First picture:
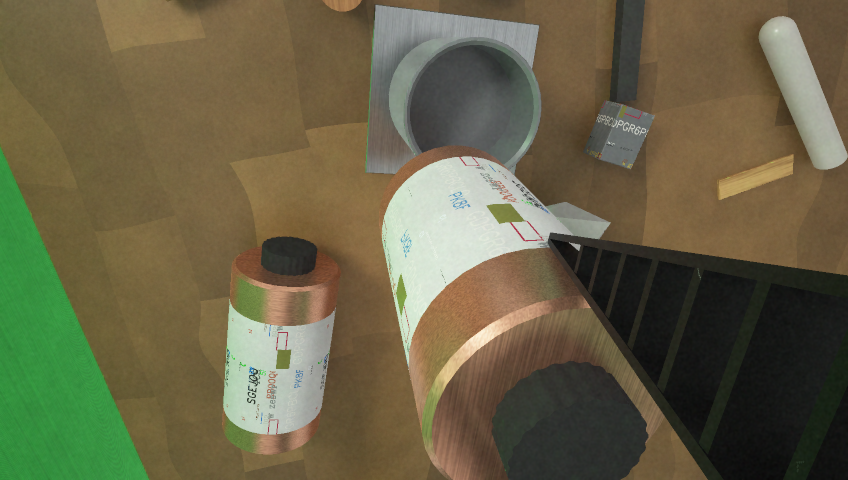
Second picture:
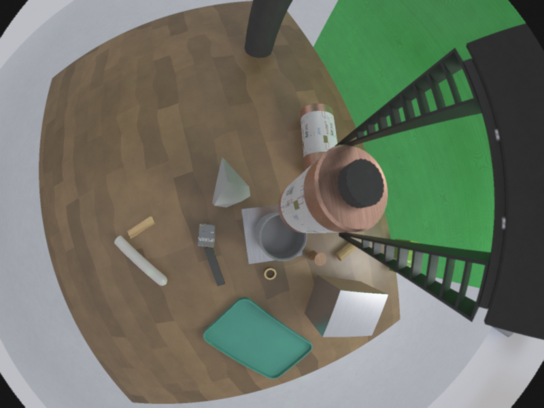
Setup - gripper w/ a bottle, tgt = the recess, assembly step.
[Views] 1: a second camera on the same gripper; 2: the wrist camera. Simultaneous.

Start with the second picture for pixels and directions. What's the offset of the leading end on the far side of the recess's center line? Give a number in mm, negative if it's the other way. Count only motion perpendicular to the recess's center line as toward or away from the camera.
8.5
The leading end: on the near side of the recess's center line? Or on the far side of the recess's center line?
Far side
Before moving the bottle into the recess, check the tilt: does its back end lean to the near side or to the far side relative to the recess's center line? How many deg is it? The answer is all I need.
Near side, 1 degree
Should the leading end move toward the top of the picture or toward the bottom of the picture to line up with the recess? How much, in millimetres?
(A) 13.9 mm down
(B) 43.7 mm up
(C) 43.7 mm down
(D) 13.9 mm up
C
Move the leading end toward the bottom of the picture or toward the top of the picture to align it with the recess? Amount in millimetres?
Down, 43.7 mm
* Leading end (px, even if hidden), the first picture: (449, 214)
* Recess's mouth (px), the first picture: (474, 114)
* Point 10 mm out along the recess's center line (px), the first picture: (479, 116)
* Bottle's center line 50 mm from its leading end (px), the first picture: (478, 267)
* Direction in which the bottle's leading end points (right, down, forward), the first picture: [-0.18, -0.44, 0.88]
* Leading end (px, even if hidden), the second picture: (302, 207)
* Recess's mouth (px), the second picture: (283, 236)
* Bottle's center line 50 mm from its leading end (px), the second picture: (317, 201)
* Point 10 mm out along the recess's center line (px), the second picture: (285, 237)
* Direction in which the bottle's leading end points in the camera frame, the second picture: [-0.16, 0.13, 0.98]
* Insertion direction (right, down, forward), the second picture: [-0.16, 0.06, 0.99]
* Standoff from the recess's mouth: 45.2 mm
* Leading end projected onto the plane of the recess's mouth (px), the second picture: (292, 208)
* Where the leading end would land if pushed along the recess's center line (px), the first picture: (431, 187)
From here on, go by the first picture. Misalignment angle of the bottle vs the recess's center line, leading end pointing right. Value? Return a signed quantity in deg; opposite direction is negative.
1
